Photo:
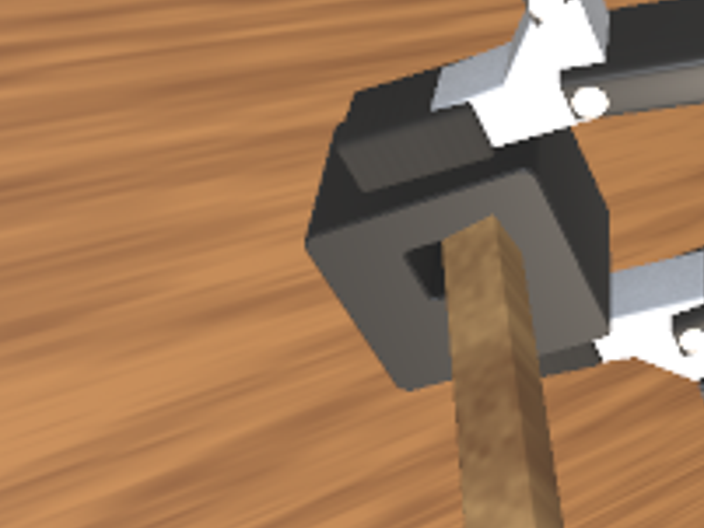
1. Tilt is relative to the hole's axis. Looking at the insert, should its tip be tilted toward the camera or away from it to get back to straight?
toward

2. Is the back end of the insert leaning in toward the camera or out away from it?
toward

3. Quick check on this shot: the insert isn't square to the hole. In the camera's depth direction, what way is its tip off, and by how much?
Away from the camera, 2°

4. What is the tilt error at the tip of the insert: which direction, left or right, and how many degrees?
Left, 7°

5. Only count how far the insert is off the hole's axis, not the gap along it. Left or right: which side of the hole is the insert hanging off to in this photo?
right

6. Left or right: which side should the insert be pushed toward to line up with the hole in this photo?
left

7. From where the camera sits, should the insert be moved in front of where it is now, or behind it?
behind

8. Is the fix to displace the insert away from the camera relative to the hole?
Yes

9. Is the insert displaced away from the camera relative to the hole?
No
